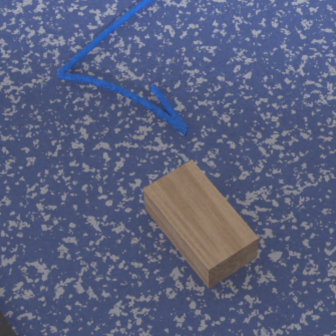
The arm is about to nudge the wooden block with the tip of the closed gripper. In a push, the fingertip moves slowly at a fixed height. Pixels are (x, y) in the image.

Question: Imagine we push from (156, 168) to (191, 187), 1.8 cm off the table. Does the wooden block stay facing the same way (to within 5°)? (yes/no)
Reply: no
